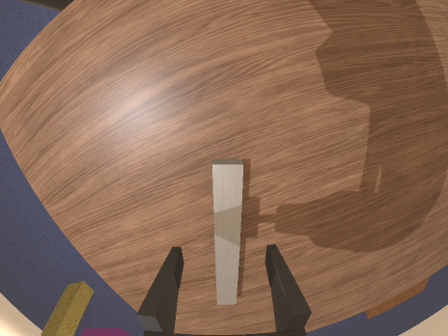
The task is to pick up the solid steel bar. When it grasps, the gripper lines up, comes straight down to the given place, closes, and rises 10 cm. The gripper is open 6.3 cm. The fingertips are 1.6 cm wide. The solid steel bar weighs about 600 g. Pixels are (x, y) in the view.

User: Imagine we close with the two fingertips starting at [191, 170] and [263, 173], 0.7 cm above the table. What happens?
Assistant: It swings in the fingers, since they grip too far from its center of mass.
